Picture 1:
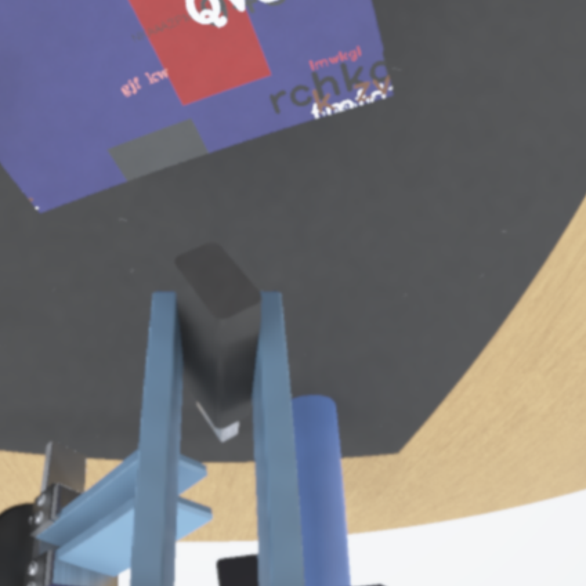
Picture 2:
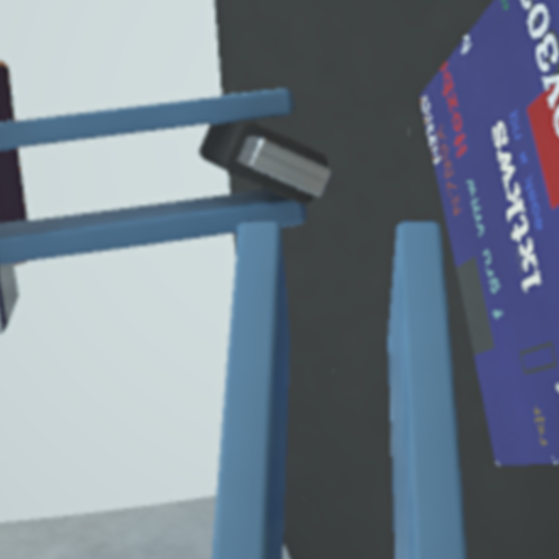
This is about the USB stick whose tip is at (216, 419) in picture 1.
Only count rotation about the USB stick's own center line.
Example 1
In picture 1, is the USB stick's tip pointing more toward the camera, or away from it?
away

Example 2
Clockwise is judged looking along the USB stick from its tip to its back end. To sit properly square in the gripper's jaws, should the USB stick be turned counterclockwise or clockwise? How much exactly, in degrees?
31° counterclockwise
